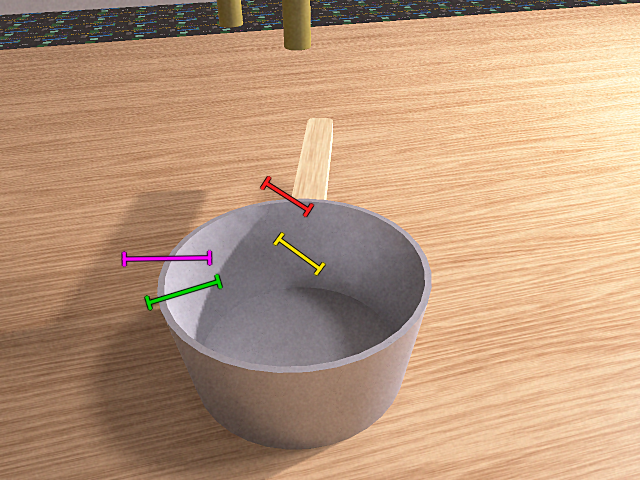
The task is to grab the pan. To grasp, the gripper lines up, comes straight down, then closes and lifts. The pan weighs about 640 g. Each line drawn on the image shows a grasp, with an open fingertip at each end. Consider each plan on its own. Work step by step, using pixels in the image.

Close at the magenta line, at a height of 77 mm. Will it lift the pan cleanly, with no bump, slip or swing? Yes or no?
Open fingertips: (124, 259) and (209, 257)
Way in: clear.
Between the pads: nothing. They close 8 mm short of it.
Answer: No

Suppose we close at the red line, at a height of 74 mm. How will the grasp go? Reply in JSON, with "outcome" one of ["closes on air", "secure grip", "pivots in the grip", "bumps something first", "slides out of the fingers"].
Open fingertips: (265, 182) and (308, 210)
Way in: clear.
Between the pads: nothing. They close 5 mm short of it.
Answer: {"outcome": "closes on air"}
